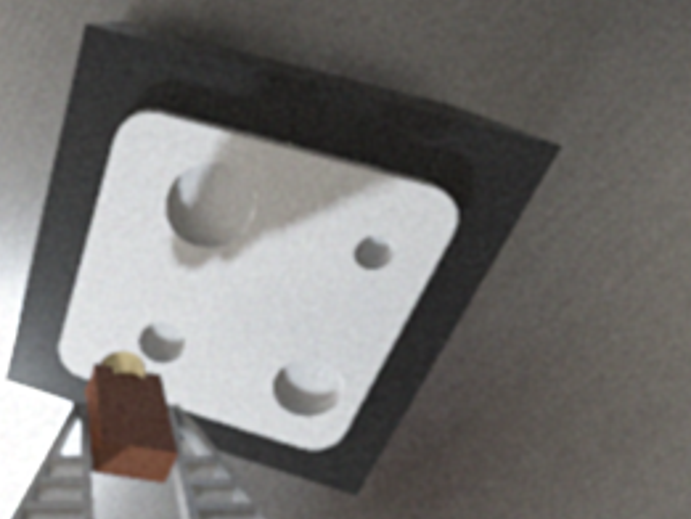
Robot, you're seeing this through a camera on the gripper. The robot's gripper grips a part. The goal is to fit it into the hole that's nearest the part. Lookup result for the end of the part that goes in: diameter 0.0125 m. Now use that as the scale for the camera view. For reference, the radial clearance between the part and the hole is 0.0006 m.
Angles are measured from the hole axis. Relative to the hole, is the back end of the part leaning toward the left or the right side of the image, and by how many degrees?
Toward the right side, 13.1 degrees
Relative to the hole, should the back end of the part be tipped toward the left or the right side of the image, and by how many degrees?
Toward the left side, 13.1 degrees
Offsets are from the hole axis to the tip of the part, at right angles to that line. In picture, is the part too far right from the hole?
No
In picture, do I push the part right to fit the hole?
Yes
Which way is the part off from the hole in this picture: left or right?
left
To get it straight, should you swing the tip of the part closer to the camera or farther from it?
farther
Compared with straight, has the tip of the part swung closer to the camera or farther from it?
closer
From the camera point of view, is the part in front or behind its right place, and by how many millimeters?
In front, 3.8 mm
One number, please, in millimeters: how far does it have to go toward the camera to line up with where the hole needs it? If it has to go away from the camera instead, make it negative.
-3.8 mm
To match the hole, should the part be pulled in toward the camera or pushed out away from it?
Pushed out
